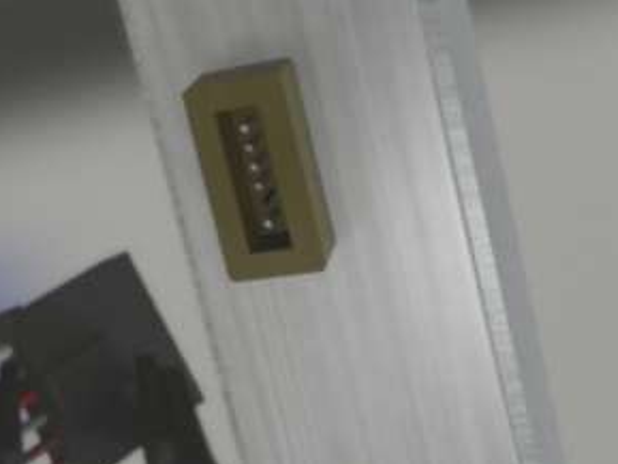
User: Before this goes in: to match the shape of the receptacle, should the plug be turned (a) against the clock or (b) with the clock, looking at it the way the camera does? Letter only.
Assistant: b
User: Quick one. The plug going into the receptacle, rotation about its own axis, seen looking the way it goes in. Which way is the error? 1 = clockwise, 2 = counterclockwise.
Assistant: 2
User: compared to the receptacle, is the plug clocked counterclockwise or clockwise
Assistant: counterclockwise
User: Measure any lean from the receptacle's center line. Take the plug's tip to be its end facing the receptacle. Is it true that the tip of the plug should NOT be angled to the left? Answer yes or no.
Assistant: no
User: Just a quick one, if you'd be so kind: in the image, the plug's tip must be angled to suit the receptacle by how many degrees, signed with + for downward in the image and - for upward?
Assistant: +8°
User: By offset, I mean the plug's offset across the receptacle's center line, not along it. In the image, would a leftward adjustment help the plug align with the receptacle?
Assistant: No
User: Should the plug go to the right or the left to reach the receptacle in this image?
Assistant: The right
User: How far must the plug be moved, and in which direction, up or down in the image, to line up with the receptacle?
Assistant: 10 mm up
